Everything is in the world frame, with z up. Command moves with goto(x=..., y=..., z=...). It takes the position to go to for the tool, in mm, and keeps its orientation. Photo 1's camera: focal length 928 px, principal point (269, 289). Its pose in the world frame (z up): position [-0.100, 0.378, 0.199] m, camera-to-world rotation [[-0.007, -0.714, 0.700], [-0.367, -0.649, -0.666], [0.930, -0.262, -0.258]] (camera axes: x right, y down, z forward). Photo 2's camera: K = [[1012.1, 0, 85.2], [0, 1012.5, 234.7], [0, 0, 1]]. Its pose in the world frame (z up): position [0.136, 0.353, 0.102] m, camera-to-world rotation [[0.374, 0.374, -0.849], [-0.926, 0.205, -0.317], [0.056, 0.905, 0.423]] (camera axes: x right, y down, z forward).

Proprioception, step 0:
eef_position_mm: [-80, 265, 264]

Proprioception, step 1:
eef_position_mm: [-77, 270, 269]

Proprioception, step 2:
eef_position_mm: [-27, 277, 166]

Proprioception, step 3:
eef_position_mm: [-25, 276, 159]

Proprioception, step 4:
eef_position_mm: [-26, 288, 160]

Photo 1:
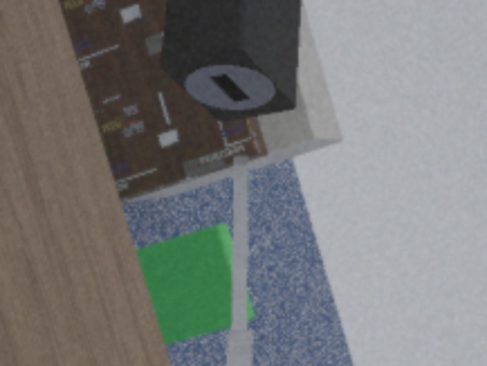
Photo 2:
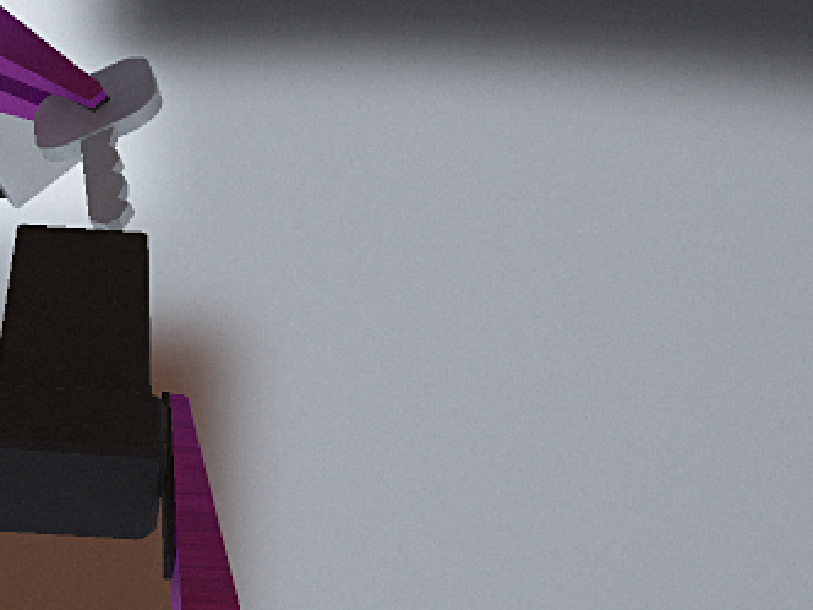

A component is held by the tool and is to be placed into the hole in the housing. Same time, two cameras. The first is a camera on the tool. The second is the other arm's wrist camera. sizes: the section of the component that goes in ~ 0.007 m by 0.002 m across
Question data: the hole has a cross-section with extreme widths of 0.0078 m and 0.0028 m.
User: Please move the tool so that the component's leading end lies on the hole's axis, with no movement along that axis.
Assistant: goto(x=-28, y=292, z=159)
